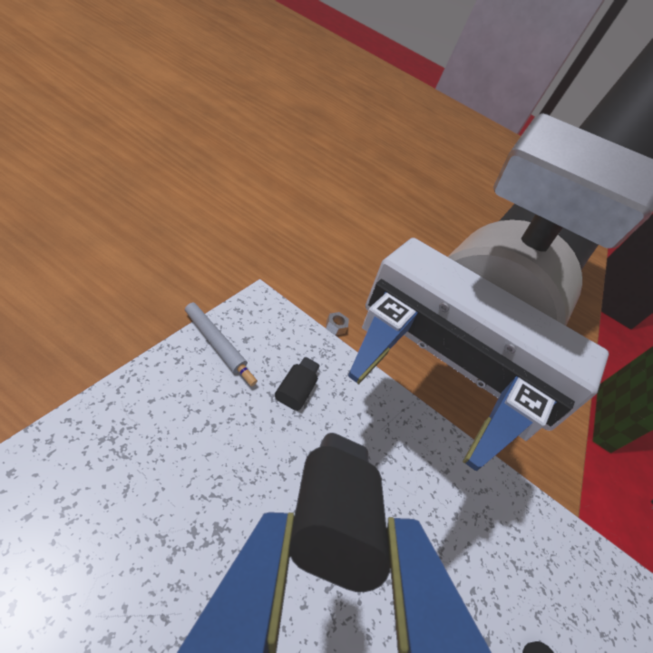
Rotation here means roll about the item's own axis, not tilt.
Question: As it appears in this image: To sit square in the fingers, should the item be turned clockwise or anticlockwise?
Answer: anticlockwise
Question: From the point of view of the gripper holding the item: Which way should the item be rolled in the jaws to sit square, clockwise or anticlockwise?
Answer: anticlockwise
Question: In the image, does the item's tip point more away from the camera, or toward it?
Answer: away
